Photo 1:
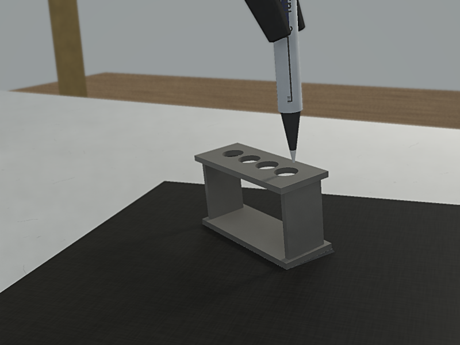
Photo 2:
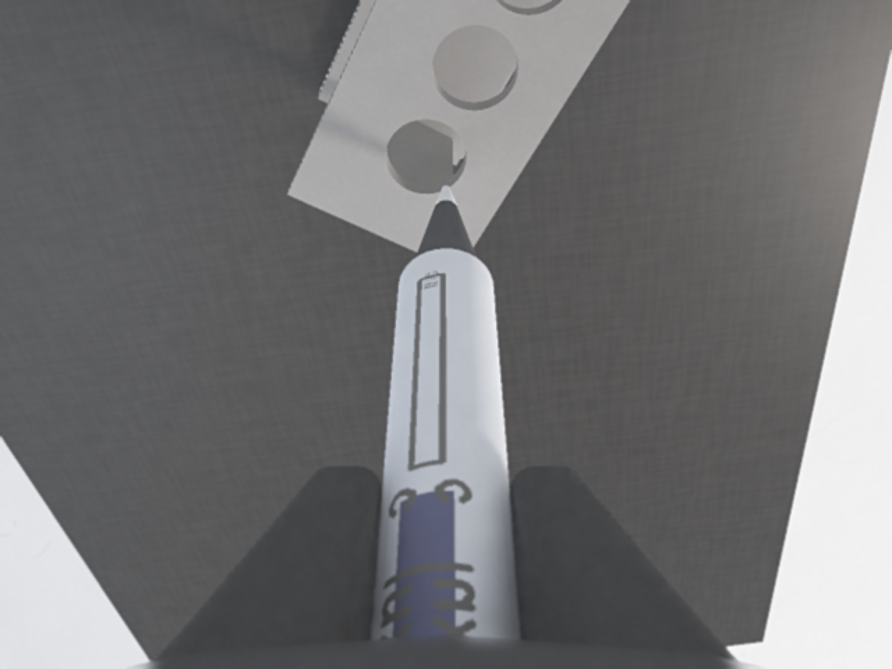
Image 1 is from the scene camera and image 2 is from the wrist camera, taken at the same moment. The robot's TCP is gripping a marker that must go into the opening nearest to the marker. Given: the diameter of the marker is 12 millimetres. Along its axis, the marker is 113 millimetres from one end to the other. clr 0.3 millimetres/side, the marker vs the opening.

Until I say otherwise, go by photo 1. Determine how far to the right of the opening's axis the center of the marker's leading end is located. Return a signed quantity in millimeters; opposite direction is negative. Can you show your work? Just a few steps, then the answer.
Leading end at (293, 162), opening at (286, 171)
Gap along the axis ≈ 4.2 mm
Pushed straight in, it lands at (294, 169)
Its miss has a component of 8.3 px to the right
Scale that way ≈ 1.97 px/mm
Offset = 8.3 / 1.97 = 4.2 mm
Answer: 4.2
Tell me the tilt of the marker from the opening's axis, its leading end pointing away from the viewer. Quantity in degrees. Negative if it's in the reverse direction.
0
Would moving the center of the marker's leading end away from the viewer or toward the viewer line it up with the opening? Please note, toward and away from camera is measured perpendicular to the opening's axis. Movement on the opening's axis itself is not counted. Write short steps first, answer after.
Photo 1: leading end at (293, 162), opening at (286, 171)
Photo 2: leading end at (445, 189), opening at (425, 157)
Let g be the gap along the axis, d the offset away from photo 1's camera, and s the offset to the right in photo 1
s ≈ 4.2 mm
In photo 1 it looks 4.4 mm out along the axis: 0.94 g + 0.34 d = 4.4
In photo 2 it looks 3.3 mm across the axis (right is positive): 0.9 d + 0.44 s = 3.3
Solving: g = 4.1 mm, d = 1.6 mm
Answer: toward
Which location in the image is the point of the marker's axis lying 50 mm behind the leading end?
(287, 64)
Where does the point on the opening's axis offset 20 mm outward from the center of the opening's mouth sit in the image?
(283, 133)
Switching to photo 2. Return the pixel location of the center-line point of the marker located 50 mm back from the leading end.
(445, 408)
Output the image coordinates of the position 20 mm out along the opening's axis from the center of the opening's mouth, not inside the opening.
(423, 221)
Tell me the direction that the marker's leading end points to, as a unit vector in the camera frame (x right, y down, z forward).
[0.00, -0.60, 0.80]
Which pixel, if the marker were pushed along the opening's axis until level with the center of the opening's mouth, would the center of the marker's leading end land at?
(445, 176)
